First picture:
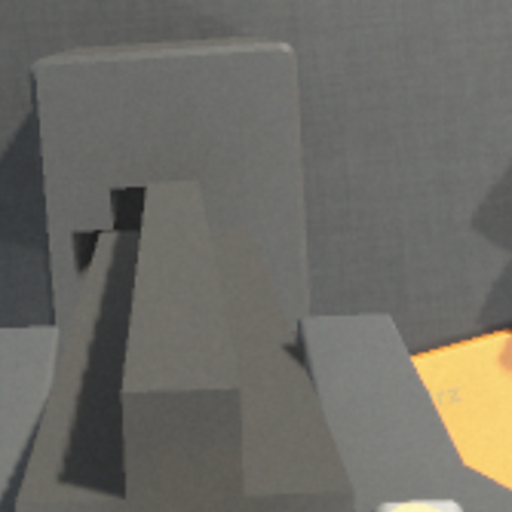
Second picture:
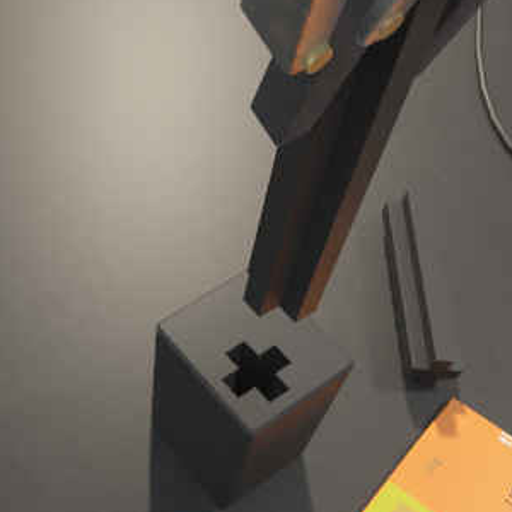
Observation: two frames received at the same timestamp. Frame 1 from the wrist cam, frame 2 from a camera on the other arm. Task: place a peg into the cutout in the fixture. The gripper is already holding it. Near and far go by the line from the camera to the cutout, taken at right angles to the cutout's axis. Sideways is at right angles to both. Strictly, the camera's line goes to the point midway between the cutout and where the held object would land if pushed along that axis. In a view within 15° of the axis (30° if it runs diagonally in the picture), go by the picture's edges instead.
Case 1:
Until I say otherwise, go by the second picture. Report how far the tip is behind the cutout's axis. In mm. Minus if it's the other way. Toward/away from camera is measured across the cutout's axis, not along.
9.1

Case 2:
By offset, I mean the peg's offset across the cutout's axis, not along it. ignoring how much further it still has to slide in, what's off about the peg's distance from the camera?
it's too far

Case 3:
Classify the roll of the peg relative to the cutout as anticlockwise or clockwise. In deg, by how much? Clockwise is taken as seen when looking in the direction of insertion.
clockwise, 1.7°
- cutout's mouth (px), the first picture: (138, 252)
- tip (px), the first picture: (175, 254)
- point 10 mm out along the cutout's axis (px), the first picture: (137, 263)
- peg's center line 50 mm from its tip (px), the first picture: (179, 340)
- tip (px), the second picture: (280, 291)
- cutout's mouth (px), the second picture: (256, 371)
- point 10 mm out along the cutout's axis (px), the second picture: (262, 355)
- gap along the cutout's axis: 33.2 mm
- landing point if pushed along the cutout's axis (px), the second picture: (261, 349)
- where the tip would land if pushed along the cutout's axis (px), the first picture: (174, 219)
